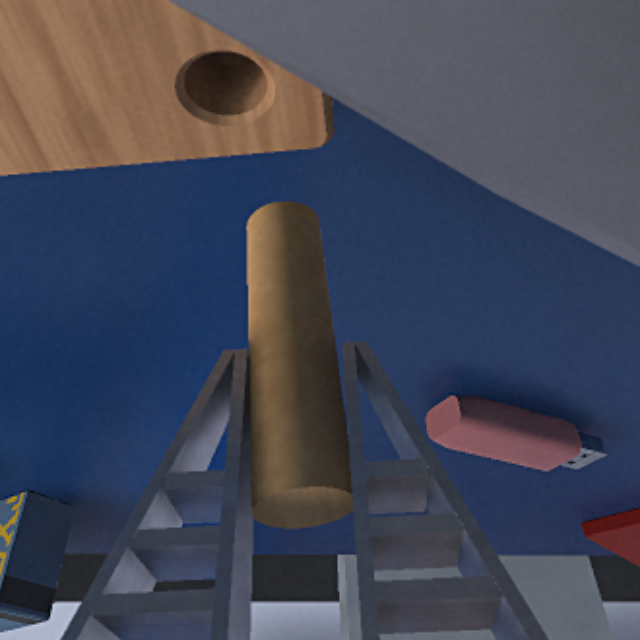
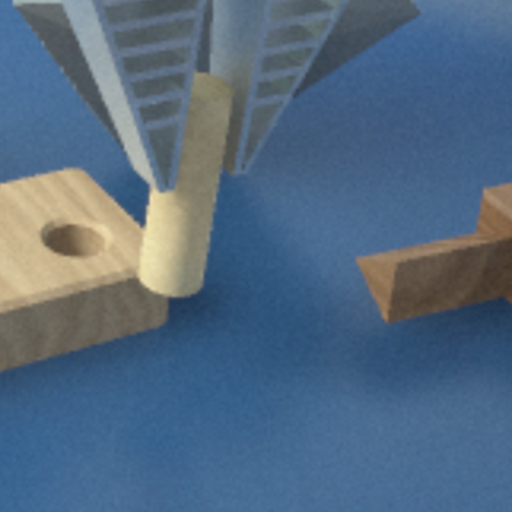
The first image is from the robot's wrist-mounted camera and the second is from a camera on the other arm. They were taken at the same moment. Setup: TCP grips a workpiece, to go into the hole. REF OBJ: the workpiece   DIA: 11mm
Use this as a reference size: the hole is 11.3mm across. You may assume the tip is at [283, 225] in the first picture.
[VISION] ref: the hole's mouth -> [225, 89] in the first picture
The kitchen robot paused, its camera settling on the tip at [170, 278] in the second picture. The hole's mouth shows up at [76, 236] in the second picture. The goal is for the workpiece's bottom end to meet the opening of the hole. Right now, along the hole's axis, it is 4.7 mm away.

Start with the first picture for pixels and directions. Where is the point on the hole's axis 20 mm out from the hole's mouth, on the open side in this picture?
[211, 207]
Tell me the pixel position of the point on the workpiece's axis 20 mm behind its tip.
[292, 352]
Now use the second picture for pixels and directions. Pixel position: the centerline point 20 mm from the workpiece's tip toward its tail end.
[186, 176]
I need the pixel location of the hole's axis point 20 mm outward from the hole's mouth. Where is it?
[83, 142]
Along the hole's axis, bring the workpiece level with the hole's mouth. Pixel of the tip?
[167, 301]
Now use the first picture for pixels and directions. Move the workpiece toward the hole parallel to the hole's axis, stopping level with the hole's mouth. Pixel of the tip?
[283, 201]
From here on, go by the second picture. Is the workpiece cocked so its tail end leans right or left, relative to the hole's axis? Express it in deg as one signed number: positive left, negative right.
-3
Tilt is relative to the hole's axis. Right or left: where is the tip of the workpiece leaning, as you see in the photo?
left
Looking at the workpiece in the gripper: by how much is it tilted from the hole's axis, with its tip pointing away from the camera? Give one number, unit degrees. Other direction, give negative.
-3
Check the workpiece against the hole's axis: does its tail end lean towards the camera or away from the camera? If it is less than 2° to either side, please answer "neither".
Away
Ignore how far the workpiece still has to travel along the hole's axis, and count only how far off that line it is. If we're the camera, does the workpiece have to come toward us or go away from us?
away from us
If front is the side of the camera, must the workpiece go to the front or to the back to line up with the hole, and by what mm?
To the back, 16.9 mm.
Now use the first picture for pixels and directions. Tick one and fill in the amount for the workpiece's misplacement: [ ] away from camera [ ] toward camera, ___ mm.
Away from camera, 22.3 mm
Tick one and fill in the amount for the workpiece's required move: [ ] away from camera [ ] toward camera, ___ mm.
Toward camera, 22.3 mm
